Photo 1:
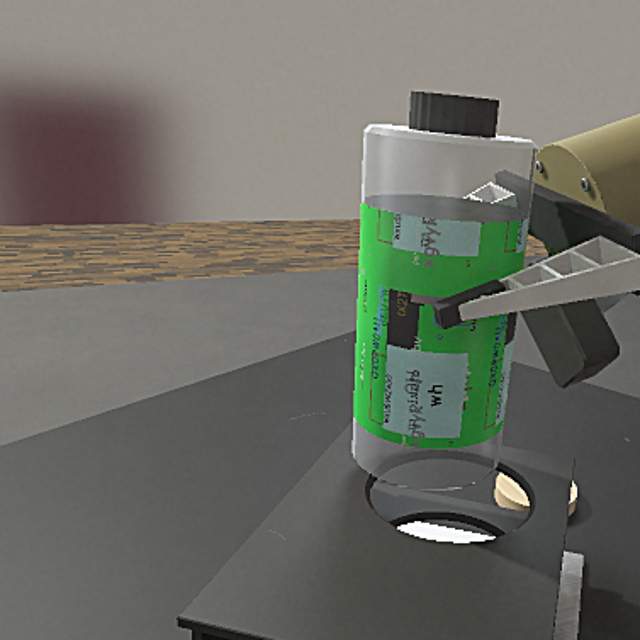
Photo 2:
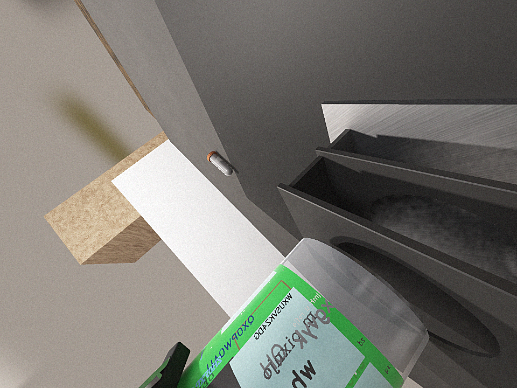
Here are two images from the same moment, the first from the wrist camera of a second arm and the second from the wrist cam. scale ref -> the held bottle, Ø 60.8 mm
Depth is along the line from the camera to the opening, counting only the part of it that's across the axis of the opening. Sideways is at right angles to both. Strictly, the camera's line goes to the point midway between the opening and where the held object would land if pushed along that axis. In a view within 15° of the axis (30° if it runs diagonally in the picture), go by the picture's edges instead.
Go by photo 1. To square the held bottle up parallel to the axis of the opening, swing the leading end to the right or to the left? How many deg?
0 degrees
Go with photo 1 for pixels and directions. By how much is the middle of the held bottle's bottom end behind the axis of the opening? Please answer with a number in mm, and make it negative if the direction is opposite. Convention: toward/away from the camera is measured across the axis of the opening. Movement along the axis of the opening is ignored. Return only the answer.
12.9
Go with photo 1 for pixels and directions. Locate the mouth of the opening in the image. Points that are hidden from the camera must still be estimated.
[450, 490]
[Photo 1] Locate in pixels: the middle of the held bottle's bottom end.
[426, 454]
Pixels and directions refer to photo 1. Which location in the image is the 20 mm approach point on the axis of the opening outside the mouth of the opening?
[455, 446]
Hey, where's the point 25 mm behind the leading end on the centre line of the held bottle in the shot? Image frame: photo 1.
[430, 399]
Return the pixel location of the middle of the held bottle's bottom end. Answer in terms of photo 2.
[354, 281]
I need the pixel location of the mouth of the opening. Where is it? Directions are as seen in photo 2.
[395, 295]
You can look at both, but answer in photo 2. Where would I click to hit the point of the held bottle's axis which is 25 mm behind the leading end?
[321, 325]
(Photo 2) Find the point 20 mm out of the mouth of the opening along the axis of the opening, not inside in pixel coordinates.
[371, 331]
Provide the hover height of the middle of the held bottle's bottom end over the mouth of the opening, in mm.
8.5
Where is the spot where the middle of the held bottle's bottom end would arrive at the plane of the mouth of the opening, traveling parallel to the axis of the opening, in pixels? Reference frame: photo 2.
[364, 268]
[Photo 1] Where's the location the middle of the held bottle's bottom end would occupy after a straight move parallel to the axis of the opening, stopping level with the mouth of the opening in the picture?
[424, 472]
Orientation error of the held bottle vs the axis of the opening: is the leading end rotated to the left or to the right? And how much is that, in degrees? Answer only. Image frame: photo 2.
0 degrees
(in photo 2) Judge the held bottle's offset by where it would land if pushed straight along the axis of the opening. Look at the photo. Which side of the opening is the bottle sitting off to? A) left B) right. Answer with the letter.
A
